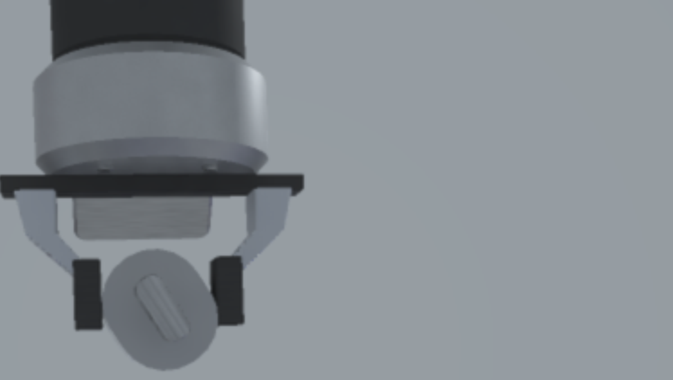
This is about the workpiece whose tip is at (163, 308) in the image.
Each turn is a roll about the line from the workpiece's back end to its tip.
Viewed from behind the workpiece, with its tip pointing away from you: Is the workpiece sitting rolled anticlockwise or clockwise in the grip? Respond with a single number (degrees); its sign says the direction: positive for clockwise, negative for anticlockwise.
31
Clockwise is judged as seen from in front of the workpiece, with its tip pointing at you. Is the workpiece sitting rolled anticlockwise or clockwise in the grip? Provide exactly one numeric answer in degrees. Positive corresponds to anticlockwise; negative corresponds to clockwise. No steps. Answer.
31
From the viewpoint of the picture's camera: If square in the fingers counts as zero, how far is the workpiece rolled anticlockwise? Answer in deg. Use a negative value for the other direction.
31
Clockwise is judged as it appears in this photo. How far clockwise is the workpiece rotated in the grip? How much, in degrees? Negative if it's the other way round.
-31
